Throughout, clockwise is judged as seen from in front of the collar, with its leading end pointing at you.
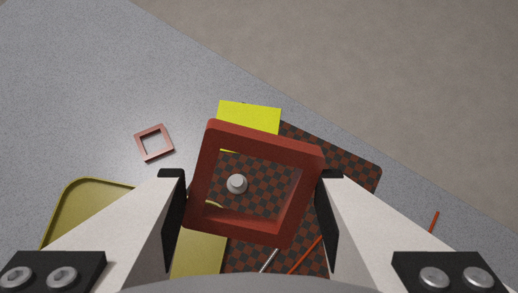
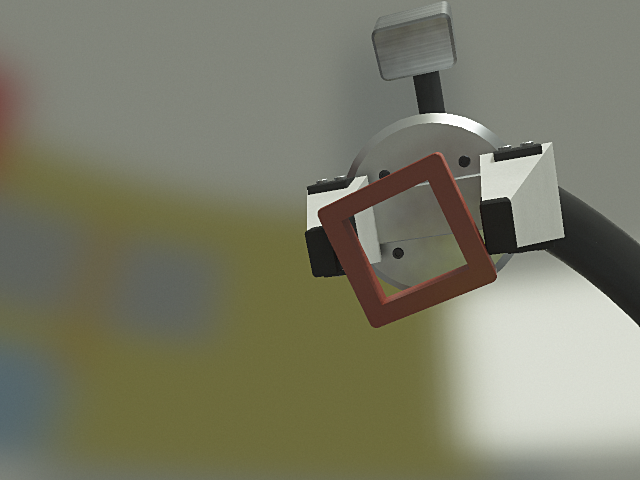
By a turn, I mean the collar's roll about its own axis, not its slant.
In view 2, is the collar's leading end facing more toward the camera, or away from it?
toward
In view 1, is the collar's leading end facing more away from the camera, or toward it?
away
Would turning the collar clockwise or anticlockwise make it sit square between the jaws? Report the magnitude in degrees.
16° clockwise
